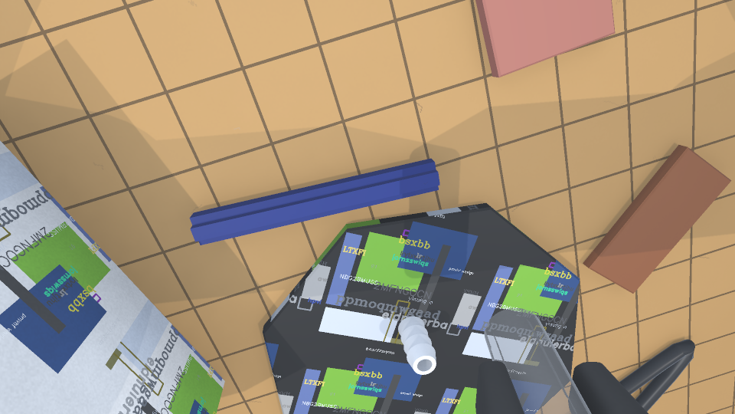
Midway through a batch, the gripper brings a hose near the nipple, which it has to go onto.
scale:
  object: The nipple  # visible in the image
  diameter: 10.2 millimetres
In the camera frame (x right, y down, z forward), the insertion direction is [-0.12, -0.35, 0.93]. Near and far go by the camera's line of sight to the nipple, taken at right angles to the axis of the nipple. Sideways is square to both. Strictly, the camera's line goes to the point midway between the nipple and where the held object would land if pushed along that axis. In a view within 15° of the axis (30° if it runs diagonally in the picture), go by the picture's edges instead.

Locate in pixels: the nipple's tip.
(424, 365)
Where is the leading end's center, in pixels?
(512, 331)
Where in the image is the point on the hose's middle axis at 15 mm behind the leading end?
(529, 370)
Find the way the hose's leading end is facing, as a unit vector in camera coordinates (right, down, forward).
[0.05, -0.36, 0.93]
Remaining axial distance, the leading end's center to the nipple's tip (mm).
18 mm
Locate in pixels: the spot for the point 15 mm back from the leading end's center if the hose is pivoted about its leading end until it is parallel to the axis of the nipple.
(540, 370)
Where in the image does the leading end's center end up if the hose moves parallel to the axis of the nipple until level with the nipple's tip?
(487, 296)
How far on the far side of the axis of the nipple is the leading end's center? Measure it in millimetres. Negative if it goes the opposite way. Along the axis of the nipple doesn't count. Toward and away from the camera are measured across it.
-14
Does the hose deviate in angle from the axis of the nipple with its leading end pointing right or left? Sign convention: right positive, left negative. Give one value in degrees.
+9
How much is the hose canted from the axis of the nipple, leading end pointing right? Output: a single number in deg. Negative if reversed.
+9
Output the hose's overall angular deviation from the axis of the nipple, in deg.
10
